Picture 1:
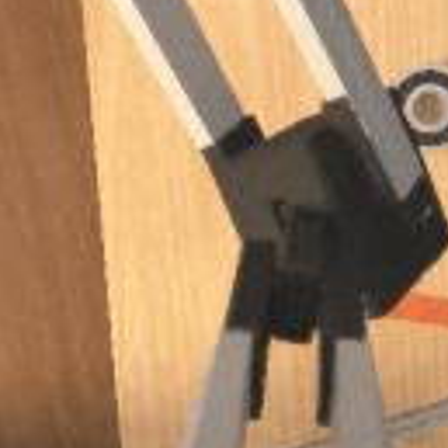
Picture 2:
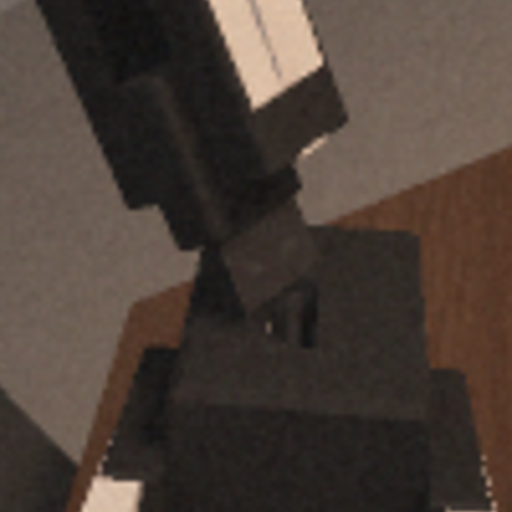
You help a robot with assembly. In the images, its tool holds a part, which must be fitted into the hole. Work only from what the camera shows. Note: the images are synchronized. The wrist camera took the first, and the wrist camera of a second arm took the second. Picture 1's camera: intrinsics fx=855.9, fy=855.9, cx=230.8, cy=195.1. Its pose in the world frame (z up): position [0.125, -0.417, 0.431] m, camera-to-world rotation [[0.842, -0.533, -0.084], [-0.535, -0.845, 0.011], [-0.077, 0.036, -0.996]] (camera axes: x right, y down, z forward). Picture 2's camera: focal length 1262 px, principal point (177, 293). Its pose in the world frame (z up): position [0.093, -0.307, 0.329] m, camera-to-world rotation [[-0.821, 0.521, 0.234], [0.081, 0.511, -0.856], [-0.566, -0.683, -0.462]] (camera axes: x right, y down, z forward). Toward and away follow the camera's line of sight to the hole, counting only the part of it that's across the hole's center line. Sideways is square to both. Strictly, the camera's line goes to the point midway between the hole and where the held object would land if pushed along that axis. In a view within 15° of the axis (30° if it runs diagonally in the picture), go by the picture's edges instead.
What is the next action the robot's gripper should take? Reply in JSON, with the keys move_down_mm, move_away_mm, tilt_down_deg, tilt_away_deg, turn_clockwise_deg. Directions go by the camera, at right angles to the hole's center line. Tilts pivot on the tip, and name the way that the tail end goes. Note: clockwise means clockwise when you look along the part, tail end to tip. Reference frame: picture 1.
{"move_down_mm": -2.4, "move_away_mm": 2.1, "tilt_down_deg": -18, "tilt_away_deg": 21, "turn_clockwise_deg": -34}
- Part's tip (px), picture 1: (301, 237)
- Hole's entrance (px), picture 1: (290, 230)
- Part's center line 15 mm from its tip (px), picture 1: (299, 270)
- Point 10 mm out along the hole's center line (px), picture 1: (266, 249)
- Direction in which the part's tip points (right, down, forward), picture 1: [0.10, -0.37, 0.92]
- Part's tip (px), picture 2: (271, 291)
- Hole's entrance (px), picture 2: (294, 310)
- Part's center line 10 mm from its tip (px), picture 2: (239, 212)
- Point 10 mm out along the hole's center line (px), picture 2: (300, 233)
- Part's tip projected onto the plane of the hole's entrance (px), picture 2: (271, 301)
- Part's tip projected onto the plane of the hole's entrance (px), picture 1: (304, 235)
